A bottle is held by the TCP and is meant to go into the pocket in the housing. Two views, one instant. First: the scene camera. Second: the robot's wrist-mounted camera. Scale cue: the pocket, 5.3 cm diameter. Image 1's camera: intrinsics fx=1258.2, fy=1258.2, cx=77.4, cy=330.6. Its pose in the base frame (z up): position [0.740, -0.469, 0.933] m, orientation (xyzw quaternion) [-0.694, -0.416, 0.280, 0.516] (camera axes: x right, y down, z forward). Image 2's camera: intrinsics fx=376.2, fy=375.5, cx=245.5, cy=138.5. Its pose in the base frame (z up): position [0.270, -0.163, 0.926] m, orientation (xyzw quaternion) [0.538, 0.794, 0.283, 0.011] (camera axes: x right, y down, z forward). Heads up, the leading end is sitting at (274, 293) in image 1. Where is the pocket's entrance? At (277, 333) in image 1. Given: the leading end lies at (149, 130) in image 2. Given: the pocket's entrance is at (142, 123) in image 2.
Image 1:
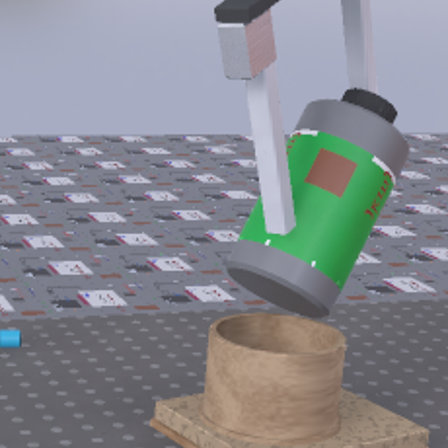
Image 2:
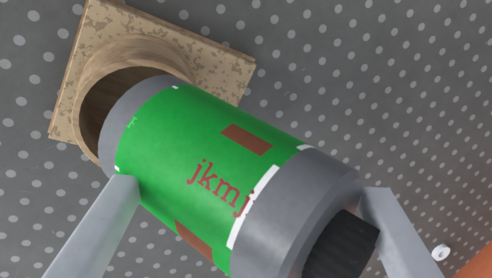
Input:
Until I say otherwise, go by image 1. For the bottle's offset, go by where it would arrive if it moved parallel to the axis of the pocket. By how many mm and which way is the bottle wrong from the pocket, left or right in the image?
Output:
2.7 mm left
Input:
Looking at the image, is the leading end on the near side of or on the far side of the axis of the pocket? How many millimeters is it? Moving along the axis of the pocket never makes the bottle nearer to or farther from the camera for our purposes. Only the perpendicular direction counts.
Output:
Far side, 4.0 mm
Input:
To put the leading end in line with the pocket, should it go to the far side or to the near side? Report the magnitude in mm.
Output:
Near side, 4.0 mm
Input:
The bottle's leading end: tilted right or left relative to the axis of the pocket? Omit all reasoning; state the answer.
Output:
Left
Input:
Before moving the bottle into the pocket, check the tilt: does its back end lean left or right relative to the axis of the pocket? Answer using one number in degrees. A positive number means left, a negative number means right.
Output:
-21
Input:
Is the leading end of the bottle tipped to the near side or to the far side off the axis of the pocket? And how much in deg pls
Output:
Near side, 28°
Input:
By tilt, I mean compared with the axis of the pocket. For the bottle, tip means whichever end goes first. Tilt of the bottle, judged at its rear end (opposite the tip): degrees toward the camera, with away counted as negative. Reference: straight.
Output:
-28°
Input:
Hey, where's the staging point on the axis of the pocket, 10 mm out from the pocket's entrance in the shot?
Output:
(279, 310)
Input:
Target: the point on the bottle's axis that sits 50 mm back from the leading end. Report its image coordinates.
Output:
(325, 192)
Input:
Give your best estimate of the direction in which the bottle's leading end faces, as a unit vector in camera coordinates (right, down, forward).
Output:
[-0.46, 0.88, -0.11]
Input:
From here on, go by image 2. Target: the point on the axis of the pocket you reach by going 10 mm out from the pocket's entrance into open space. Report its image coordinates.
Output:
(143, 132)
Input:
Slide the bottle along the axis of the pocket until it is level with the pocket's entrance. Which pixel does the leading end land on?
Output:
(147, 114)
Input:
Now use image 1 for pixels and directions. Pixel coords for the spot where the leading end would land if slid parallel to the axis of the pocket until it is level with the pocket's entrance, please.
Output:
(271, 329)
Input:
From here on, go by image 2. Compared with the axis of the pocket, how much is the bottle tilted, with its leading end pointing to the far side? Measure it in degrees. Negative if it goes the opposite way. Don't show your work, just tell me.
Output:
-10
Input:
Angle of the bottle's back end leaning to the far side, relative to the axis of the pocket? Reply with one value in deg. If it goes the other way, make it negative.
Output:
10
